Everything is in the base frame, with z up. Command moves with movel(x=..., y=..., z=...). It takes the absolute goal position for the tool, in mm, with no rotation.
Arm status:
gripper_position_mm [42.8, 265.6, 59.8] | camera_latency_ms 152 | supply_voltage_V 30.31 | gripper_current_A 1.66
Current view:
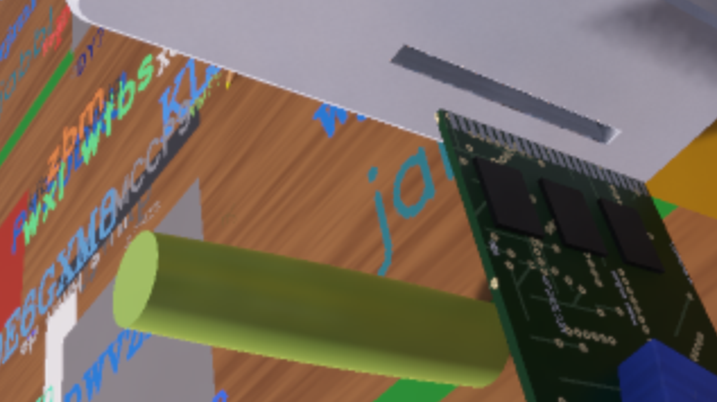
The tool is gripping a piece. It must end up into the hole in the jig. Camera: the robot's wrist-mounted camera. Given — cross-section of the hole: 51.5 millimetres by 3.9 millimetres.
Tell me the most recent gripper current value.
1.66 A
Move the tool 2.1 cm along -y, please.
movel(x=42.8, y=244.6, z=59.8)
